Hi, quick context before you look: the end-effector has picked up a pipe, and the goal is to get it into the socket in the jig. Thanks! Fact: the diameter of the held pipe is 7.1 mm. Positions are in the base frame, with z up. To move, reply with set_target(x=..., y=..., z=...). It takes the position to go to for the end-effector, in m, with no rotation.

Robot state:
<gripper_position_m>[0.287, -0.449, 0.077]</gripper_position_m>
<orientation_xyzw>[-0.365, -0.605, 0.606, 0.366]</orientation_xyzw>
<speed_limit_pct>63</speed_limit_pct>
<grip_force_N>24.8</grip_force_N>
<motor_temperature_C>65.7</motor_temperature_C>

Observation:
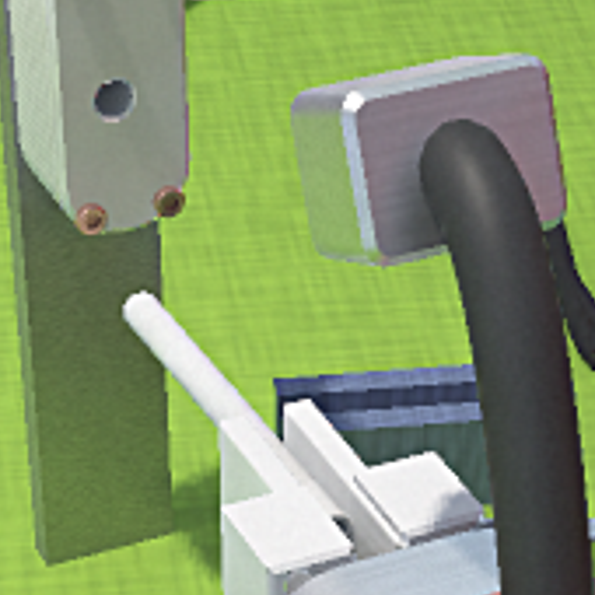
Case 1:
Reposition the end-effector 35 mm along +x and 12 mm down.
set_target(x=0.322, y=-0.449, z=0.065)

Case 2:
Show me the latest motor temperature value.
65.7 C
